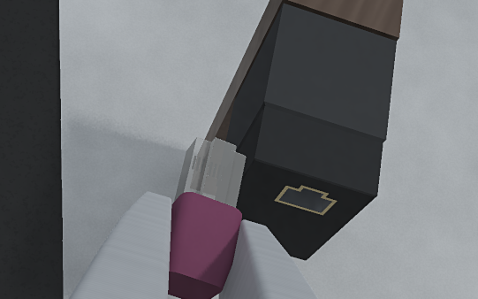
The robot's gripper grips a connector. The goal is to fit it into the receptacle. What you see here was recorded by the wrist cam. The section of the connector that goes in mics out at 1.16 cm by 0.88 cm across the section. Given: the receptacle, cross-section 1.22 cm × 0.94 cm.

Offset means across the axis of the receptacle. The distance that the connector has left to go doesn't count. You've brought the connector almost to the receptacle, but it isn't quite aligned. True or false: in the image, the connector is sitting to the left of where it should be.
True

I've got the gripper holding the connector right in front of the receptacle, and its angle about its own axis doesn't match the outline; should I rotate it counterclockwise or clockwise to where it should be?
Rotate it 8° counterclockwise.

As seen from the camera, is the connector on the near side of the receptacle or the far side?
near

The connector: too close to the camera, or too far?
Too close

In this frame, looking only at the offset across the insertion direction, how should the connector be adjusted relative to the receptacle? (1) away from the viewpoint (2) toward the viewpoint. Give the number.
1
